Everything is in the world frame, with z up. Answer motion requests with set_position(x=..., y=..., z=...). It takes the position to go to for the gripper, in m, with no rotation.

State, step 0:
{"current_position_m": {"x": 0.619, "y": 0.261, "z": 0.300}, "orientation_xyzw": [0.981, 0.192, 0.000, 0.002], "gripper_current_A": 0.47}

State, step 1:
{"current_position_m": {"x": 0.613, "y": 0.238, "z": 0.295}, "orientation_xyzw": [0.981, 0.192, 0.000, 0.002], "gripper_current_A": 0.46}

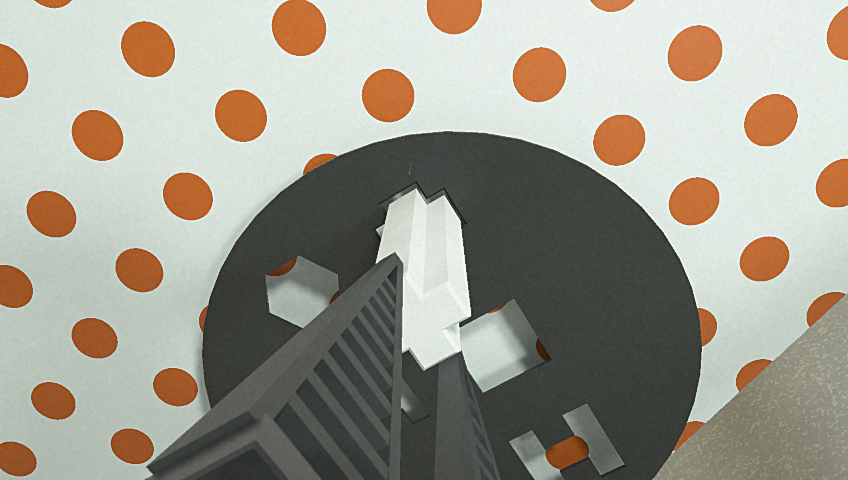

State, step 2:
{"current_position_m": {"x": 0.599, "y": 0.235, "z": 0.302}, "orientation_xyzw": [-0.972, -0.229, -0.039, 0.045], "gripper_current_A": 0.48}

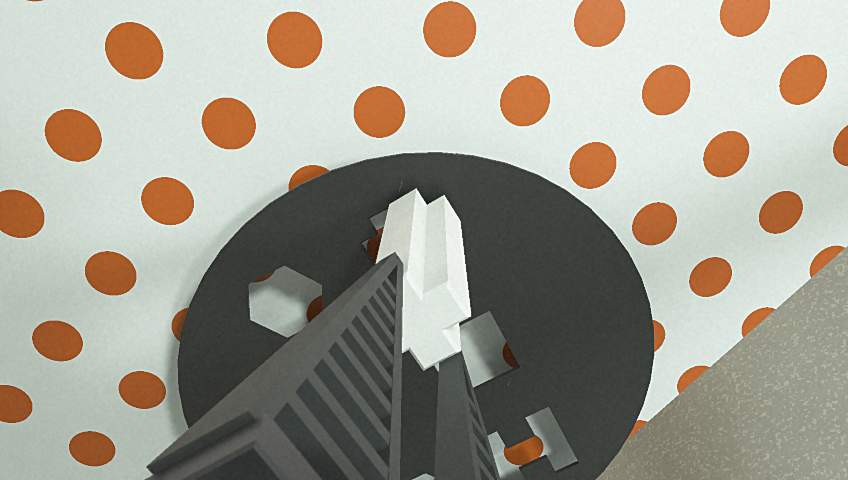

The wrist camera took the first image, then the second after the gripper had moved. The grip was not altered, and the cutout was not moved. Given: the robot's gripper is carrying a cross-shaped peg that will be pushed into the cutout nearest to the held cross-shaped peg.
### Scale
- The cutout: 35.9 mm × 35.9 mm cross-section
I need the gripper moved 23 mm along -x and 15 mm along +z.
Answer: set_position(x=0.576, y=0.235, z=0.317)
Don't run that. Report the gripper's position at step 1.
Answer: {"x": 0.613, "y": 0.238, "z": 0.295}
